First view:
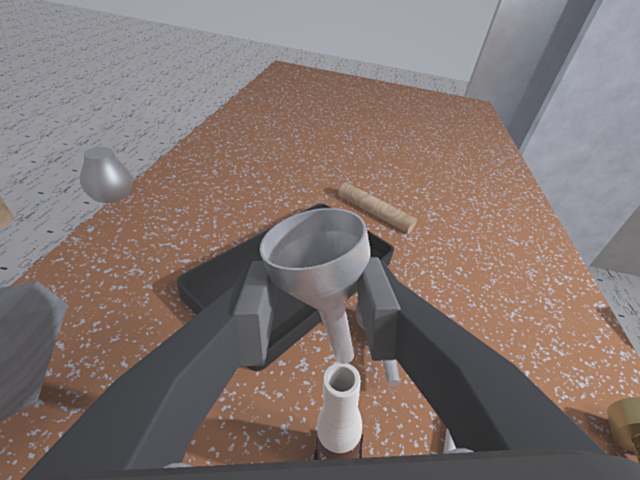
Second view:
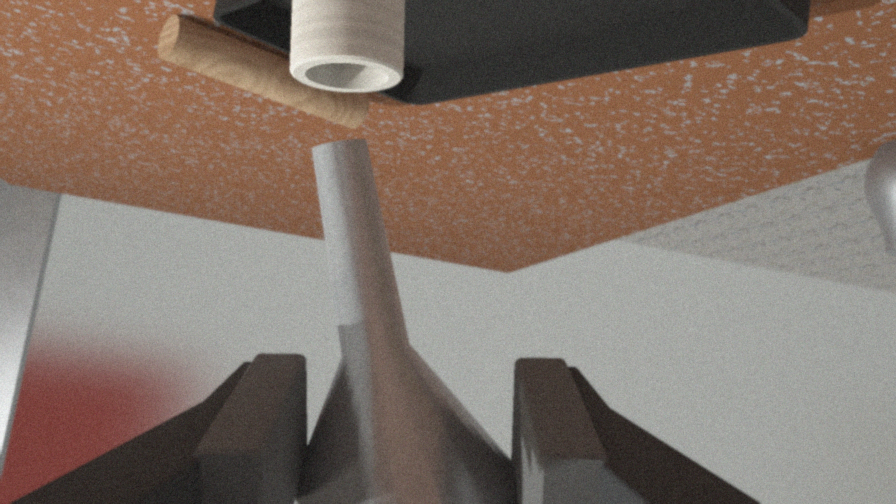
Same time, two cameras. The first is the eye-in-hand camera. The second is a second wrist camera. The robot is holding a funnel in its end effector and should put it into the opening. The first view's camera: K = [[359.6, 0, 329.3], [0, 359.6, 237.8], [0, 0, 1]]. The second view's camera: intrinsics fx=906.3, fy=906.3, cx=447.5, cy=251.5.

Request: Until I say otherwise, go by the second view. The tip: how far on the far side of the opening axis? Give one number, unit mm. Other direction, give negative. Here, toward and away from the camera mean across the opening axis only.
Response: 5.7
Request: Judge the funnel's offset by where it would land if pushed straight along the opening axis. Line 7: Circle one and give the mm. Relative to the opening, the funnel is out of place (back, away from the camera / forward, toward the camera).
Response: Back, away from the camera, 5.7 mm
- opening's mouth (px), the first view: [341, 378]
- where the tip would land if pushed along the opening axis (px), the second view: [341, 87]
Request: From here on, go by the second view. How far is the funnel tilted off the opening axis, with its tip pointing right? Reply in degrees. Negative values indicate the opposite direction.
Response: -12
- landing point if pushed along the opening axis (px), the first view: [343, 367]
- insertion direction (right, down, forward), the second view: [0.02, -0.99, 0.12]
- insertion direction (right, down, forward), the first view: [0.00, 0.78, 0.62]
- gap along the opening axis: 9.0 mm
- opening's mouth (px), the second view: [346, 76]
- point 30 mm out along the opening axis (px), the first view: [343, 337]
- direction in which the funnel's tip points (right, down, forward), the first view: [0.19, 0.82, 0.53]
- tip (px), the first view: [344, 355]
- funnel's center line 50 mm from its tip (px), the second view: [397, 468]
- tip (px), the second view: [339, 144]
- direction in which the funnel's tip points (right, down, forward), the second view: [-0.18, -0.98, 0.01]
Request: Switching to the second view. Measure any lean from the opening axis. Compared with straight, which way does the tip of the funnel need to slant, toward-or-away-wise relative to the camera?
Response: Away from the camera
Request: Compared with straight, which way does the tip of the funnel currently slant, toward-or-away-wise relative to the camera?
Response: Toward the camera
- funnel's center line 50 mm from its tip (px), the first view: [320, 267]
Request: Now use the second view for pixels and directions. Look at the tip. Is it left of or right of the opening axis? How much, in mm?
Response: left, 0.8 mm
